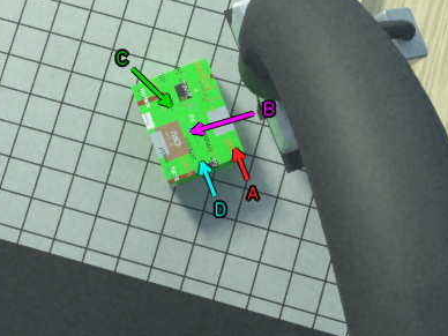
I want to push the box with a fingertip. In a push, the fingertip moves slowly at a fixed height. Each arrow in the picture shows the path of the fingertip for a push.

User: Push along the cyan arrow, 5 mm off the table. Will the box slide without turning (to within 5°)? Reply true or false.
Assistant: true
